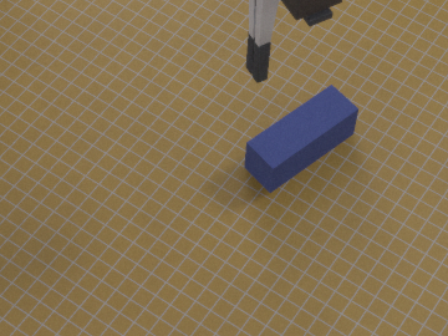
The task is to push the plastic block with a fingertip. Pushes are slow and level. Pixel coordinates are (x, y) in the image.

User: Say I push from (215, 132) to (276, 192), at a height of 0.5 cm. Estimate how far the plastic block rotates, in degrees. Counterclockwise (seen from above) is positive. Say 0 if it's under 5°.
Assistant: 38
